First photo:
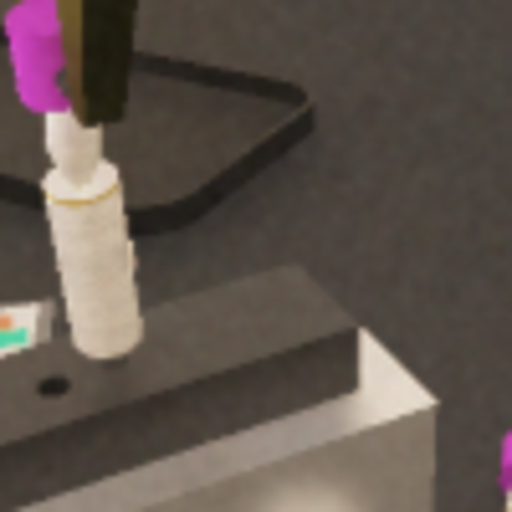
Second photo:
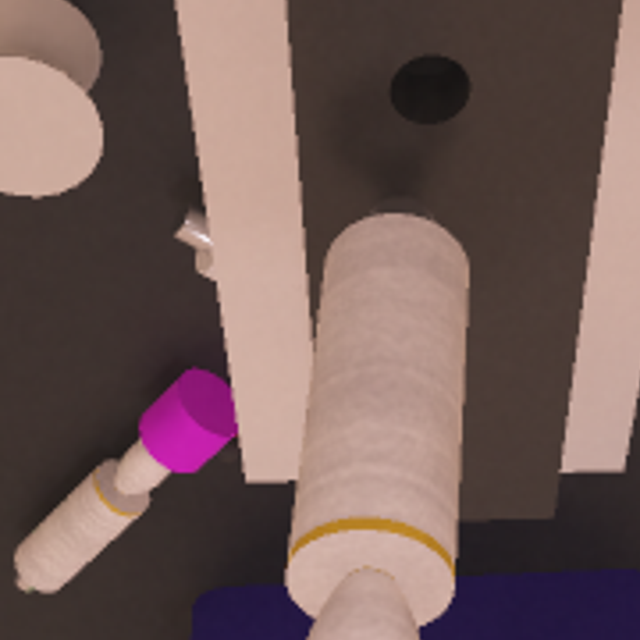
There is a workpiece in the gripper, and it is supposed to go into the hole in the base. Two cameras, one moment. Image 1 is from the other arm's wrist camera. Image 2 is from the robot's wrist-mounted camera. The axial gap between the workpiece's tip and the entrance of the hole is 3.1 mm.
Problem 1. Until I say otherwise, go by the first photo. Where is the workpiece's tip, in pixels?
[112, 362]

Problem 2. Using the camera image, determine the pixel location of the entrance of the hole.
[54, 386]

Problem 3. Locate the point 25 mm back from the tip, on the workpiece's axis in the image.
[93, 252]

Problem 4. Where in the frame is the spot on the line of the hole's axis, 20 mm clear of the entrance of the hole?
[37, 295]

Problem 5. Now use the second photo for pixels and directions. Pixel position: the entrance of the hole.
[430, 90]

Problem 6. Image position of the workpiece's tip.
[400, 222]

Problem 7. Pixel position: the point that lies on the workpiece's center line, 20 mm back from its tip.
[386, 386]

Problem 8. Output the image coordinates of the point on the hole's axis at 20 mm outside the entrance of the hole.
[439, 262]

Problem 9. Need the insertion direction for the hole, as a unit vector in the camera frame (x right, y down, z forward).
[0.01, -0.85, 0.52]

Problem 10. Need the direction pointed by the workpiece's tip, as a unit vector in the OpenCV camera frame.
[0.09, -0.83, 0.56]

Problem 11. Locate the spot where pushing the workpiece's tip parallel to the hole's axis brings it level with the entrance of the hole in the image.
[400, 198]

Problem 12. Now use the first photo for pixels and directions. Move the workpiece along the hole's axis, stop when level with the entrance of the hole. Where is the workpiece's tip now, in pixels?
[114, 375]

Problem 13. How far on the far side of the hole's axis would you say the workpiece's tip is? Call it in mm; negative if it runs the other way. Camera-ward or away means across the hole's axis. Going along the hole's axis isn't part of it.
0

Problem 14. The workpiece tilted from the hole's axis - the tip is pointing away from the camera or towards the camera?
Away

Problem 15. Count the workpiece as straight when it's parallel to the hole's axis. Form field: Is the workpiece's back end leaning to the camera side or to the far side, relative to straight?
The back end leans 5° to the camera side.

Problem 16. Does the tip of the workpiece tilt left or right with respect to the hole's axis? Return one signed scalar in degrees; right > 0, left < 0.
1

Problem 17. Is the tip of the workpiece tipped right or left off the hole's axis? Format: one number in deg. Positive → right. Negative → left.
1

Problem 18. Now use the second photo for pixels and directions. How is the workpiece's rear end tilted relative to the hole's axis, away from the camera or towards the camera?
Towards

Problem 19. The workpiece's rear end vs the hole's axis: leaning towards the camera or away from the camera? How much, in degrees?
3° towards
